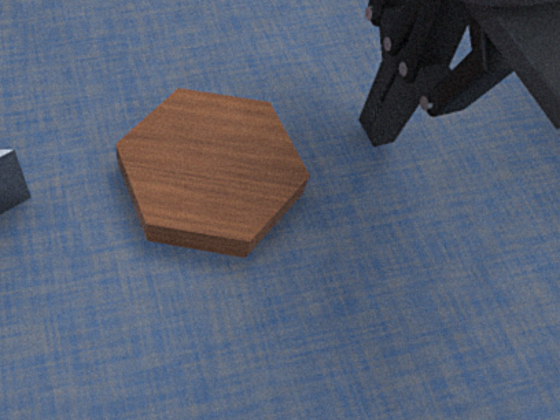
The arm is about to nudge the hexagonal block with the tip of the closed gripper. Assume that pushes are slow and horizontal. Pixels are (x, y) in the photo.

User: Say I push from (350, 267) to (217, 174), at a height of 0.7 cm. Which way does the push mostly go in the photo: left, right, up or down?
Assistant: left

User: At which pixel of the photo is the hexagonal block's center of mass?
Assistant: (210, 169)

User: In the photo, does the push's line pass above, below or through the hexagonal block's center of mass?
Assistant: Through it

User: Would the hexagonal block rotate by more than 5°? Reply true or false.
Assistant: false
